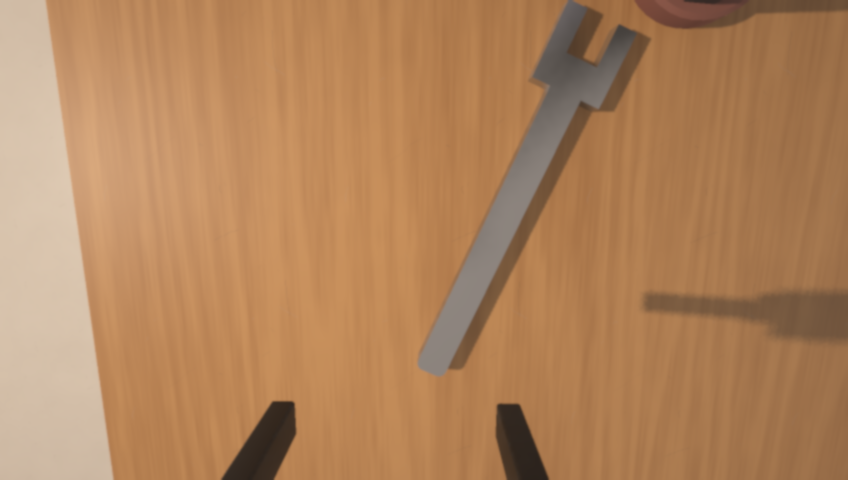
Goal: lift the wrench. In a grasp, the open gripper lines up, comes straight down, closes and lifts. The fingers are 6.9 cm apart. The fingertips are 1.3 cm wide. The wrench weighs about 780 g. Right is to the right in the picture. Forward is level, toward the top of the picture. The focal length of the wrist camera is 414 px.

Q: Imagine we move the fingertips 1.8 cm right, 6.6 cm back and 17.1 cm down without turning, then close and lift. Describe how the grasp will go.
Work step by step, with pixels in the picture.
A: Open fingertips: (391, 363) and (479, 364)
Their height above the table: 0.5 cm
Way in: clear.
The fingers overlap it by 0.9 cm from their tips.
Width at the pads: 2.4 cm
Once gripped, the pads press on it about 10° from head-on.
Weight: about 780 g
Center of mass: (515, 190), 14.7 cm horizontally from the middle of where it's gripped
That's more twist than the pads can resist.
Answer: It swings in the fingers, since they grip too far from its center of mass.

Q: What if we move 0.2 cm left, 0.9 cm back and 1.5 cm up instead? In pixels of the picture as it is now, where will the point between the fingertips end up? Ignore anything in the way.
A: (387, 471)

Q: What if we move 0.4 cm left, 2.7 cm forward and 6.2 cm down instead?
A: (396, 289)

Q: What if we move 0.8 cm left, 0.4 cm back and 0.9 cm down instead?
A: (375, 410)

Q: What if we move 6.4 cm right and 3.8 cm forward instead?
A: (589, 313)
